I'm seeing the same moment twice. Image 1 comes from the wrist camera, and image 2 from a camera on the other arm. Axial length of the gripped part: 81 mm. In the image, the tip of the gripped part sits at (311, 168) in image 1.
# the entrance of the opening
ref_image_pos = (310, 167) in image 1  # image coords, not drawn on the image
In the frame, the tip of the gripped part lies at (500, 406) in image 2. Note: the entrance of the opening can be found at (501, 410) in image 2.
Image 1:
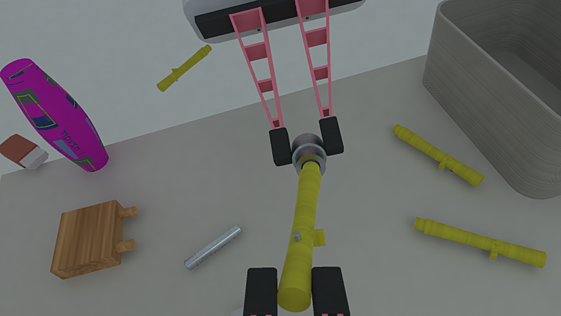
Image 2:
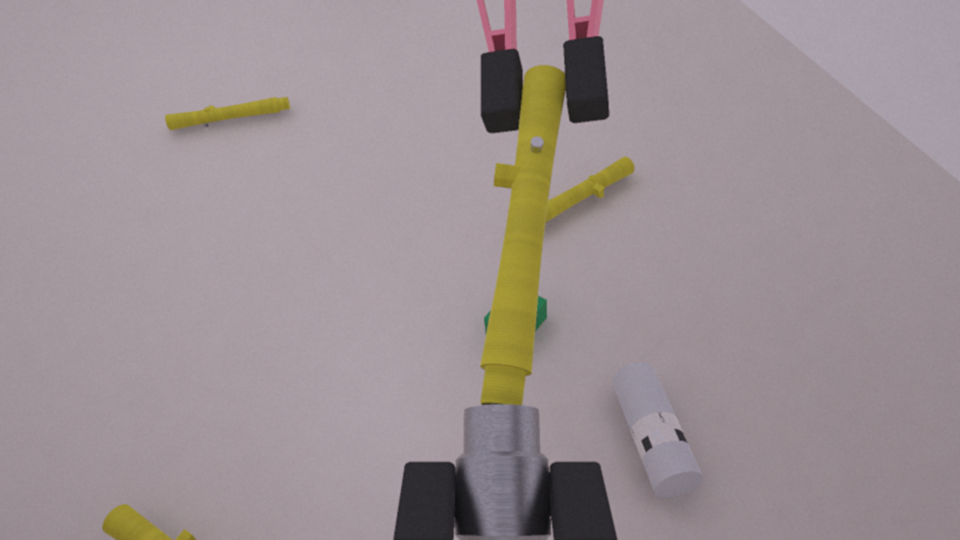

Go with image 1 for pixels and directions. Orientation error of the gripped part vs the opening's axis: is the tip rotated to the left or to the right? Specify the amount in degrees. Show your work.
Tip at (311, 168)
50 mm back along its center line: (302, 233)
If it were straight, that would be at (321, 231)
The difference has a component of 19.4 px to the left
At about 2.61 px/mm, that's 19.4 / 2.61 = 7.4 mm
Its back end leans asin(7.4 / 50) = 9° that way, so its tip points to the right
=> Right, 9°
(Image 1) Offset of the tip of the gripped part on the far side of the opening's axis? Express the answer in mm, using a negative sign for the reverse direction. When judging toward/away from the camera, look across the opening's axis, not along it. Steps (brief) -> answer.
Image 1: tip at (311, 168), opening at (310, 167)
Image 2: tip at (500, 406), opening at (501, 410)
Let g be the gap along the axis, d the offset away from image 1's camera, and s the offset to the right in image 1
s ≈ 0.1 mm
In image 1 it looks 0.5 mm out along the axis: 0.49 g + 0.87 d = 0.5
In image 2 it looks 0.7 mm out along the axis: 0.99 g - 0.15 d = 0.7
Solving: g = 0.7 mm, d = 0.2 mm
=> 0.2
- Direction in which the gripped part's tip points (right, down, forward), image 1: [0.14, -0.46, 0.88]
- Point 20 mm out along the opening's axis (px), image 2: (500, 315)
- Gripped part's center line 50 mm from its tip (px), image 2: (530, 190)
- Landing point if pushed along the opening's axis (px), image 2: (500, 410)
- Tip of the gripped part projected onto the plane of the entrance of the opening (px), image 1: (311, 167)
